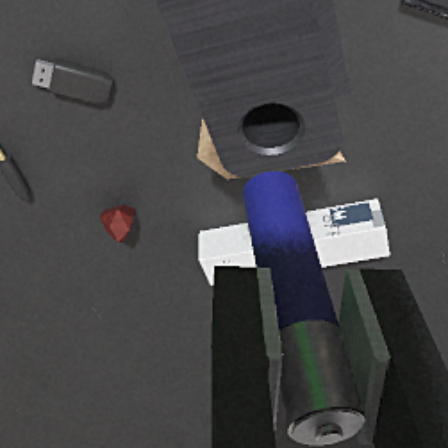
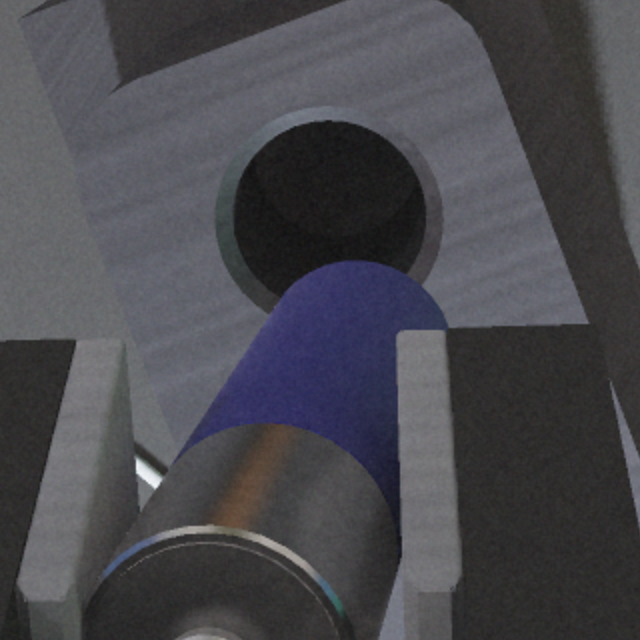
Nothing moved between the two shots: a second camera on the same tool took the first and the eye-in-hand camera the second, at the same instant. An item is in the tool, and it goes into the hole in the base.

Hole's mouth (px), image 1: (271, 129)
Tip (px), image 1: (269, 189)
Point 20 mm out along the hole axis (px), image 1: (278, 196)
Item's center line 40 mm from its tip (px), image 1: (320, 399)
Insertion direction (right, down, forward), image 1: [0.00, -0.62, 0.78]
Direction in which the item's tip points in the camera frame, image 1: [-0.11, -0.63, 0.77]
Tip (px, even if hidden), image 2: (359, 353)
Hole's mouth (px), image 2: (328, 219)
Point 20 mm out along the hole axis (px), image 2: (319, 290)
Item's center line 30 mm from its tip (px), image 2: (274, 539)
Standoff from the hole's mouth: 21.5 mm
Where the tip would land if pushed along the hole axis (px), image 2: (363, 267)
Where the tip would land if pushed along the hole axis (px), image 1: (262, 118)
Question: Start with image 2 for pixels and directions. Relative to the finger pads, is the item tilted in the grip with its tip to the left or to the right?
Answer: Right
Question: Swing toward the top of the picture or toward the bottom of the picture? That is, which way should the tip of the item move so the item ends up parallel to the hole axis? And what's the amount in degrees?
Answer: 0°
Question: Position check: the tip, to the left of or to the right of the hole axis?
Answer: Right
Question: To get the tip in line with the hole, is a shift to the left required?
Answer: Yes
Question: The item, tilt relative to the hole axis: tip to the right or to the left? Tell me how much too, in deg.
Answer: Right, 6°
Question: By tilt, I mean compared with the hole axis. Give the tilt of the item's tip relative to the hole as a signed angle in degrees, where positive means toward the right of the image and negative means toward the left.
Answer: +6°
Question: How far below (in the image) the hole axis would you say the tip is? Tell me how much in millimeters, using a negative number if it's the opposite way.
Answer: +3.1
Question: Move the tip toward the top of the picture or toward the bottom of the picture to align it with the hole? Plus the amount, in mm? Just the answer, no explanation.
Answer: Up, 3.1 mm
